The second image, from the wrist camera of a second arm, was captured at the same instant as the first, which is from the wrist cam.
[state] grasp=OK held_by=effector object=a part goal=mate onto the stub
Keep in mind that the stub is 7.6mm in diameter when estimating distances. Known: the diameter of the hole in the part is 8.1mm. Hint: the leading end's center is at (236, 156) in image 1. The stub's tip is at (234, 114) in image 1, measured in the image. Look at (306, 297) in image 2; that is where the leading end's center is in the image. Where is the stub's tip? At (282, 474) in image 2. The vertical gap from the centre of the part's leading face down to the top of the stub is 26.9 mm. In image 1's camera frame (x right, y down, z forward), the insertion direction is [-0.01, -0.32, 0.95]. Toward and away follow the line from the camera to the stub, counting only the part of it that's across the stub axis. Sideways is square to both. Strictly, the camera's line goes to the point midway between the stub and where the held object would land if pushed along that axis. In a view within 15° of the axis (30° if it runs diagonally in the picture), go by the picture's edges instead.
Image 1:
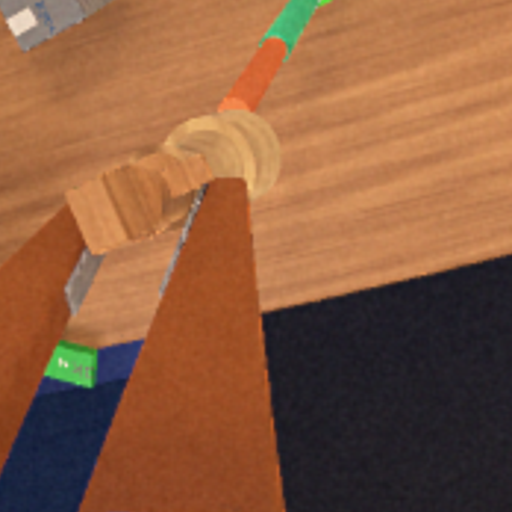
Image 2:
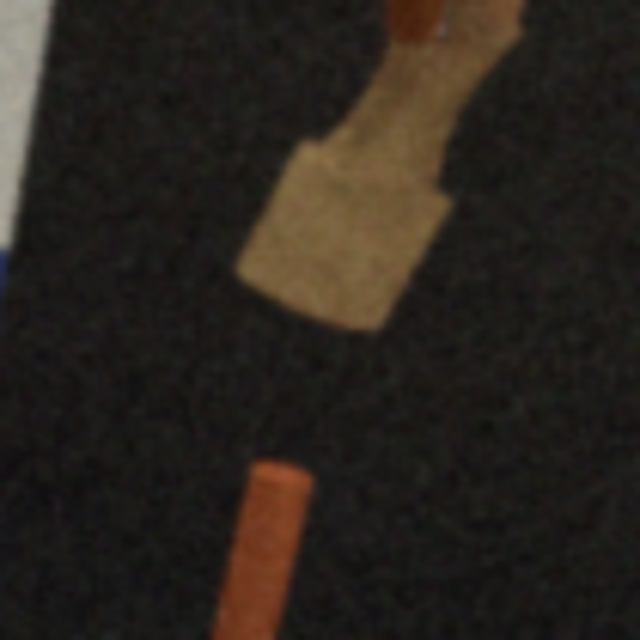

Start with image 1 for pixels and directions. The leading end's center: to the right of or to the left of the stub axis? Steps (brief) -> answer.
Leading end at (236, 156), stub at (234, 114)
Gap along the axis ≈ 26.9 mm
Pushed straight on, it lands at (258, 114)
Its miss has a component of 21.6 px right
Scale that way ≈ 4.37 px/mm
Offset = 21.6 / 4.37 = 4.9 mm
So: right

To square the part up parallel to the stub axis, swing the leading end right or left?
left

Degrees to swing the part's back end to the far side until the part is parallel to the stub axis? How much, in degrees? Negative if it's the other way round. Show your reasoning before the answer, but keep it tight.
Leading end at (236, 156)
50 mm back along its center line: (139, 197)
If it were straight, that would be at (178, 266)
The difference has a component of 34.5 px to the near side
At about 5.57 px/mm, that's 34.5 / 5.57 = 6.2 mm
Its back end leans asin(6.2 / 50) = 7° that way, so its leading end points to the far side
So: +7
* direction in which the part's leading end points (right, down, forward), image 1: [0.10, -0.10, 0.99]
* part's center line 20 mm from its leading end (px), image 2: (381, 160)
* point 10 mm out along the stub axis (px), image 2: (298, 408)
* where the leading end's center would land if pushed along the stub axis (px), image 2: (263, 483)

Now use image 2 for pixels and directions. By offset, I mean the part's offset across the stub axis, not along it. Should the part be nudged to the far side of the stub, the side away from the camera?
Yes

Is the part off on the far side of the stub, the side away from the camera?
No
